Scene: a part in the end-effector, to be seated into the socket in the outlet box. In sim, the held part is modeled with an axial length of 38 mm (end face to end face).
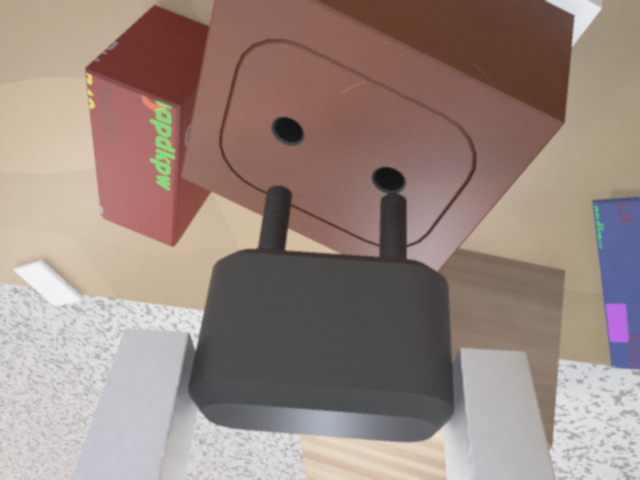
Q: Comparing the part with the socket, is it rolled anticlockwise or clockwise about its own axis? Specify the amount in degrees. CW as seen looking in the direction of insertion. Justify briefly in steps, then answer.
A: Across its leading end, its midline runs from (267, 190) to (406, 199)
Matched to the socket, that would run from (268, 178) to (401, 211)
So it's rolled about 16° anticlockwise
Answer: 16 degrees anticlockwise
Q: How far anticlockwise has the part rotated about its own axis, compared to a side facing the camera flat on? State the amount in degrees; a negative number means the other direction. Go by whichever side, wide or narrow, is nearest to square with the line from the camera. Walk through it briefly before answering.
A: Across its leading end, its midline runs from (267, 190) to (406, 199)
Square to the camera, that would run from (267, 190) to (406, 200)
So it's rolled about 1° anticlockwise
Answer: +1
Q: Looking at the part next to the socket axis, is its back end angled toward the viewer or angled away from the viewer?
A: away
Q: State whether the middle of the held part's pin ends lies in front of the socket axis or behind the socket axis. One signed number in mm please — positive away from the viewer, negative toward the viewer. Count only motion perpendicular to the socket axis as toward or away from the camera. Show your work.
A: Leading end at (336, 195), socket at (338, 156)
Gap along the axis ≈ 5.9 mm
Pushed straight in, it lands at (346, 173)
Its miss has a component of 11.8 px away from the viewer
Scale that way ≈ 4.34 px/mm
Offset = 11.8 / 4.34 = 2.7 mm
Answer: +2.7
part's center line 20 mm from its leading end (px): (328, 301)
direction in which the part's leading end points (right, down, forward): [0.08, -0.83, 0.55]
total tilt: 17 degrees
